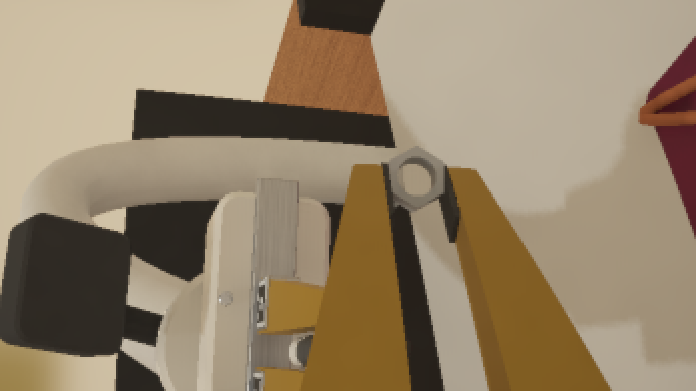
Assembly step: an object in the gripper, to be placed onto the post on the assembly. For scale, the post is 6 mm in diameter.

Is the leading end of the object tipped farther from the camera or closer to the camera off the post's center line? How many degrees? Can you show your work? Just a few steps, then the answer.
Leading end at [412, 182]
10 mm back along its center line: [421, 169]
If it were straight, that would be at [433, 168]
The difference has a component of 11.1 px closer to the camera
At about 5.3 px/mm, that's 11.1 / 5.3 = 2.1 mm
Its rear end leans asin(2.1 / 10) = 12° that way, so its leading end points farther from the camera
=> 12 deg farther
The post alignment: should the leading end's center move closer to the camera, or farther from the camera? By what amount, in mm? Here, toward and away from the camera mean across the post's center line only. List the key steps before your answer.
Leading end at [412, 182], post at [397, 347]
Gap along the axis ≈ 2.8 mm
Pushed straight on, it lands at [407, 186]
Its miss has a component of 64.7 px farther from the camera
Scale that way ≈ 5.14 px/mm
Offset = 64.7 / 5.14 = 12.6 mm
=> 12.6 mm closer
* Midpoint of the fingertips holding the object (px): [412, 177]
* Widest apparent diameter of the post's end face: 32 px
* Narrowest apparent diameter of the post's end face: 30 px
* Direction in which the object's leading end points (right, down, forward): [0.05, 0.23, 0.97]
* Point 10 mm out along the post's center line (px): [417, 346]
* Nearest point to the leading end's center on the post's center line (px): [402, 347]
